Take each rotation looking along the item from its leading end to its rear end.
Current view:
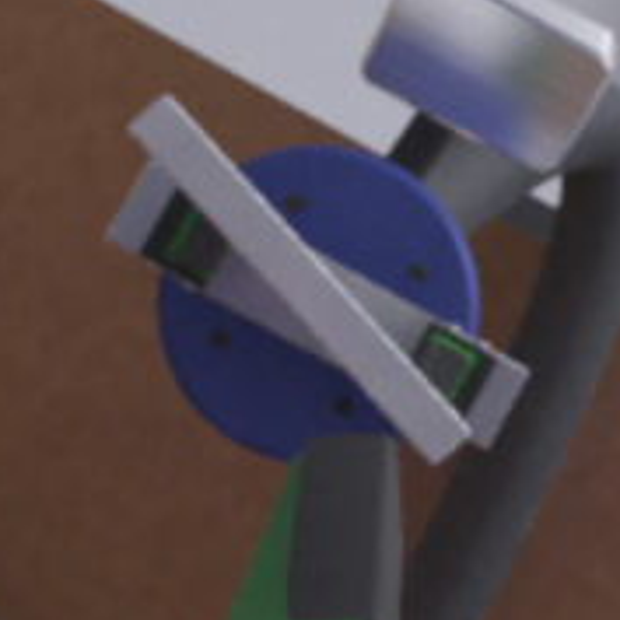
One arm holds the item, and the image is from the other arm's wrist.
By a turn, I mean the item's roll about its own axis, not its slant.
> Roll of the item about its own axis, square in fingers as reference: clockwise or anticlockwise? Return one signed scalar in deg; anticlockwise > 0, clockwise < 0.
-19
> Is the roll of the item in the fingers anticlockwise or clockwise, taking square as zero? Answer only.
clockwise
